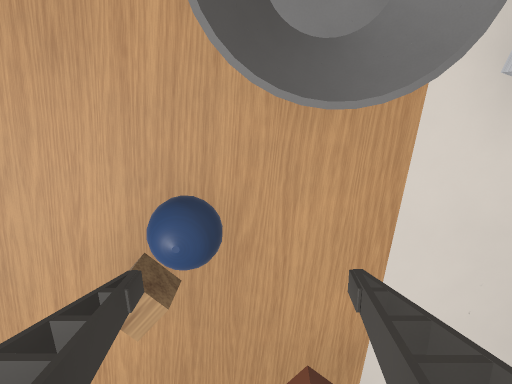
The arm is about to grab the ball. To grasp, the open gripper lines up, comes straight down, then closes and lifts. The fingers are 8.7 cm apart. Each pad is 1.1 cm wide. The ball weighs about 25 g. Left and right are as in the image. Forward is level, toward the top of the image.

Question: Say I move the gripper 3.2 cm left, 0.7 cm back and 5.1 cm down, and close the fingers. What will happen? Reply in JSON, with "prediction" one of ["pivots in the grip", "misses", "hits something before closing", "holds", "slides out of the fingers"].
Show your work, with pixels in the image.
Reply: Open fingertips: [121, 243] and [270, 242]
Their height above the table: 2.4 cm
Way in: clear.
The fingers overlap it by 1.9 cm from their tips.
Width at the pads: 4.2 cm
Once gripped, the pads press on it about 10° from head-on.
Weight: about 25 g
Center of mass: [185, 232], 0.5 cm horizontally from the middle of where it's gripped
The pads can hold that.
Answer: {"prediction": "holds"}

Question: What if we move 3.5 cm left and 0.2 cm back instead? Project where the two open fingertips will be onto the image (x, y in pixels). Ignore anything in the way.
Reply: [64, 284] and [265, 284]

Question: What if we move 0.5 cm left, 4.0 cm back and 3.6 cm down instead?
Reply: [164, 308] and [318, 308]

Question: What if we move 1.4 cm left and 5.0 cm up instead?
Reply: [29, 376] and [338, 378]

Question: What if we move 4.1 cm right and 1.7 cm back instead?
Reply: [239, 316] and [441, 315]

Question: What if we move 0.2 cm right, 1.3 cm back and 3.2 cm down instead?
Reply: [171, 269] and [335, 268]

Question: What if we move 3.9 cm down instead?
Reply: [168, 241] and [330, 240]

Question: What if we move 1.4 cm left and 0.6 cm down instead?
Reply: [116, 273] and [312, 272]
